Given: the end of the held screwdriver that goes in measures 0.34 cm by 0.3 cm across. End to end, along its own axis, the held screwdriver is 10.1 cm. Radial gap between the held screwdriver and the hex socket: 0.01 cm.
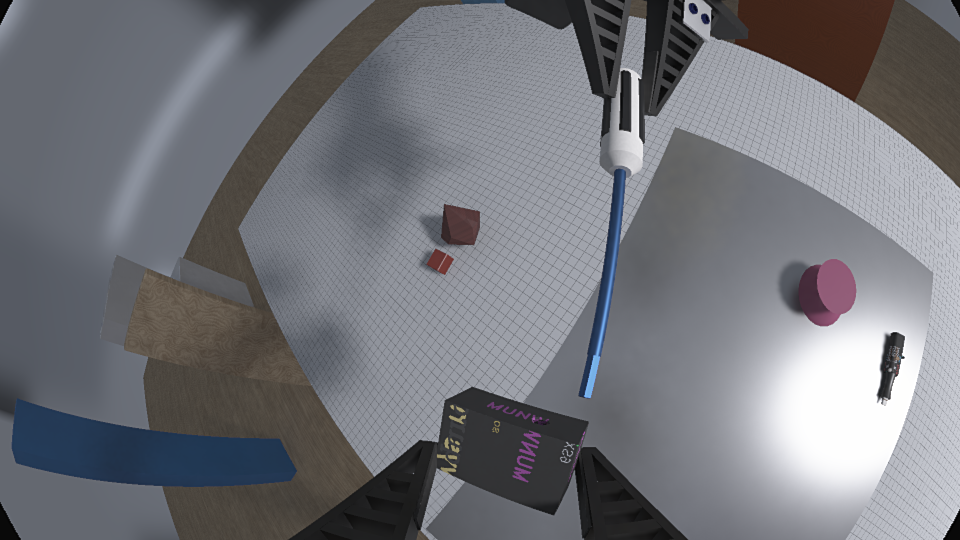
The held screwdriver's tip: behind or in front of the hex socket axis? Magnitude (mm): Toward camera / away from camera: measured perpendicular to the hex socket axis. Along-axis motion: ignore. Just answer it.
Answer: 5.0 mm behind

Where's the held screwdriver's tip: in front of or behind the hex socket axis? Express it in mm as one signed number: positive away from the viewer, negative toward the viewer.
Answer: 5.0

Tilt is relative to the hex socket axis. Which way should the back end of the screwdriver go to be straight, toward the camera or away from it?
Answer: Toward the camera, by 15°.

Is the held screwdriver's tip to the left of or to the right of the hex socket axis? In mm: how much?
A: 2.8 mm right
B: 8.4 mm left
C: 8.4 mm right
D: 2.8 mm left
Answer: C

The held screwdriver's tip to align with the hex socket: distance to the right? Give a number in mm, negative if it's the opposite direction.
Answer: -8.4

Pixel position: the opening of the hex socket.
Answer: x=540, y=420

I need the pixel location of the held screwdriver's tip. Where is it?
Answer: x=584, y=397

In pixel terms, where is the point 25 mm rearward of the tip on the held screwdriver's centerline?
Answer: x=605, y=294

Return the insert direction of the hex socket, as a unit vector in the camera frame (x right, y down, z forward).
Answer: [-0.17, 0.99, 0.00]

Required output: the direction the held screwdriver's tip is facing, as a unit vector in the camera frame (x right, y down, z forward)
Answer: [-0.25, 0.94, -0.25]

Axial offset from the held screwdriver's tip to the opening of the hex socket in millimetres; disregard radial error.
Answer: 6.0 mm

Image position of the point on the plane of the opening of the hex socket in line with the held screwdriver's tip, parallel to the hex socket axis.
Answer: x=578, y=420
